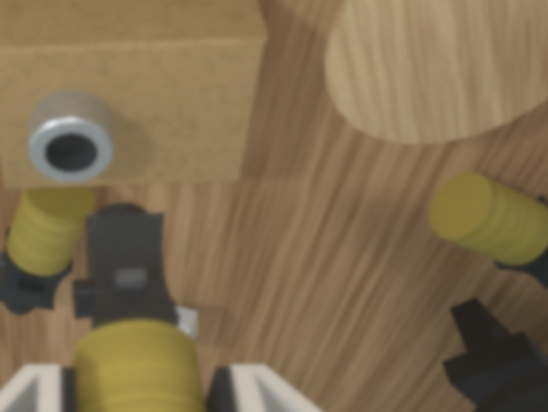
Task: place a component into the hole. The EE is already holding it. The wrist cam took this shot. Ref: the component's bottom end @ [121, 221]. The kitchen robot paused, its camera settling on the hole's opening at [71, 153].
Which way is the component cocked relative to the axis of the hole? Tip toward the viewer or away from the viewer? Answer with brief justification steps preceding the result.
Tip at [121, 221]
20 mm back along its center line: [132, 342]
If it were straight, that would be at [128, 339]
The difference has a component of 3.6 px away from the viewer
At about 4.44 px/mm, that's 3.6 / 4.44 = 0.8 mm
Its tail end leans asin(0.8 / 20) = 2° that way, so its tip points toward the viewer
So: Toward

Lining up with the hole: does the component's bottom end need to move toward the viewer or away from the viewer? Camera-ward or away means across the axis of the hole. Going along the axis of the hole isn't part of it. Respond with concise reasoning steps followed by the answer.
Tip at [121, 221], hole at [71, 153]
Gap along the axis ≈ 22.6 mm
Pushed straight in, it lands at [114, 118]
Its miss has a component of 33.2 px toward the viewer
Scale that way ≈ 4.62 px/mm
Offset = 33.2 / 4.62 = 7.2 mm
So: Away

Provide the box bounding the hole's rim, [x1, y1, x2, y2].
[44, 132, 97, 173]

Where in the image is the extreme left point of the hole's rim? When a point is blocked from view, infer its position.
[44, 154]

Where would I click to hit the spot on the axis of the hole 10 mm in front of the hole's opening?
[71, 195]

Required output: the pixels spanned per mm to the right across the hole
5.9
